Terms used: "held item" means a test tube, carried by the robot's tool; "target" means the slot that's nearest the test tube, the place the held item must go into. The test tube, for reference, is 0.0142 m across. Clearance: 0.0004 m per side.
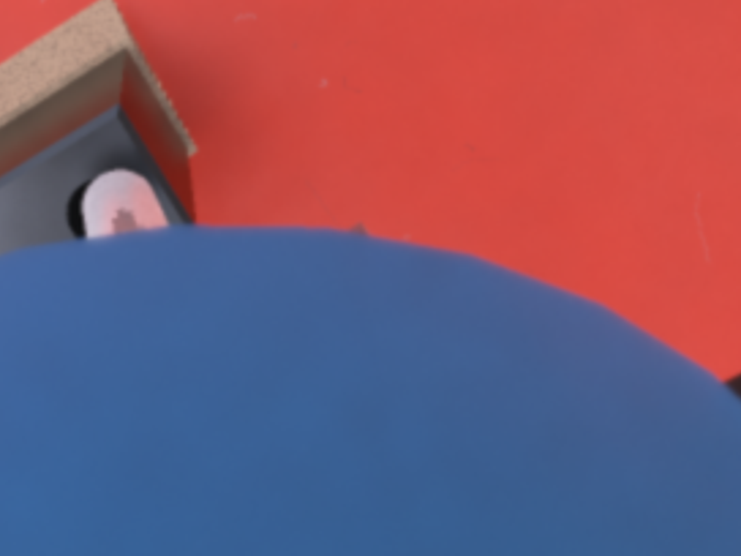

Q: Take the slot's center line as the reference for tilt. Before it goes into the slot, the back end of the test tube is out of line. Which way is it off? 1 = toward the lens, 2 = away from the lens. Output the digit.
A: 1

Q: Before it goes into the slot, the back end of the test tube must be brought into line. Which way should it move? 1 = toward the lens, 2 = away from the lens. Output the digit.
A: 2

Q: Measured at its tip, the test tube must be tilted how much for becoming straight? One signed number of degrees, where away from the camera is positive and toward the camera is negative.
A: -4°

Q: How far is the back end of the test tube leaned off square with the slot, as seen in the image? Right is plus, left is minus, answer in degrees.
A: 5°

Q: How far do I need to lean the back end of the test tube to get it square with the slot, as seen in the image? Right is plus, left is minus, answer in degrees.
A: -5°

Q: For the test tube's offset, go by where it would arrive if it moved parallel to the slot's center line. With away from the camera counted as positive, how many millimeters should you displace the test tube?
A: 4.9 mm

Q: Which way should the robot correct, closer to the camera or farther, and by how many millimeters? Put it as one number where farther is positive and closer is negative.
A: +4.9 mm

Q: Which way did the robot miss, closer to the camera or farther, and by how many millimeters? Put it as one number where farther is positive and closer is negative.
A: -4.9 mm

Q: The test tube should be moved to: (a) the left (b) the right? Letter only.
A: a
